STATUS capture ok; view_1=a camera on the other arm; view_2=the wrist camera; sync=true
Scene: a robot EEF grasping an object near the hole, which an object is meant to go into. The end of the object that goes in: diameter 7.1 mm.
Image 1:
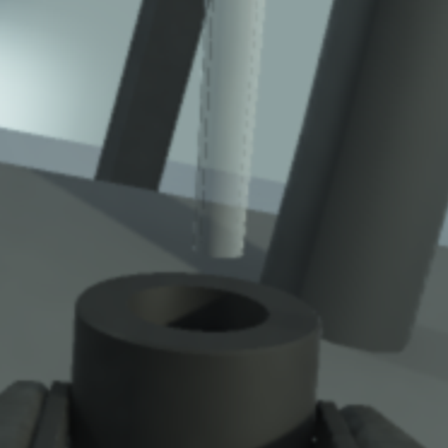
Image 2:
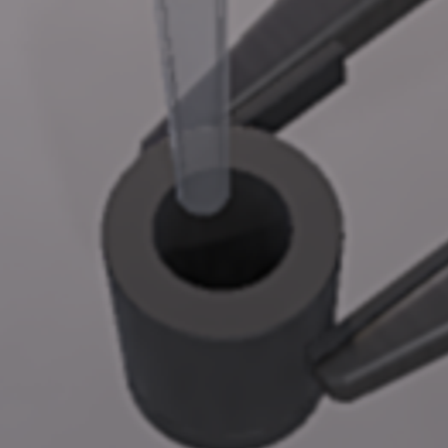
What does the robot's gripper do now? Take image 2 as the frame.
It's lined up and straight, so slide it straight in.
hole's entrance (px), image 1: x=197, y=307
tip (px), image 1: x=217, y=250
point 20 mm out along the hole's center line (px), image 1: x=207, y=138
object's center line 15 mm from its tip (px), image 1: x=226, y=124
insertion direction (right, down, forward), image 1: [-0.05, 0.99, 0.09]
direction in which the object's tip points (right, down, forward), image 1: [-0.06, 0.99, 0.09]
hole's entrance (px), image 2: x=222, y=229
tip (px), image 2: x=202, y=191
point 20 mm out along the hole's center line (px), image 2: x=218, y=130
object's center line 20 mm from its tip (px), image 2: x=196, y=83
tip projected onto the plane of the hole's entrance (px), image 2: x=204, y=222
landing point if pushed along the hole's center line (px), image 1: x=214, y=306
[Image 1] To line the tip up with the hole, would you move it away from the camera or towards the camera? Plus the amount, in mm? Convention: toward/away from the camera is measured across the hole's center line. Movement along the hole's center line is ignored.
1.2 mm towards
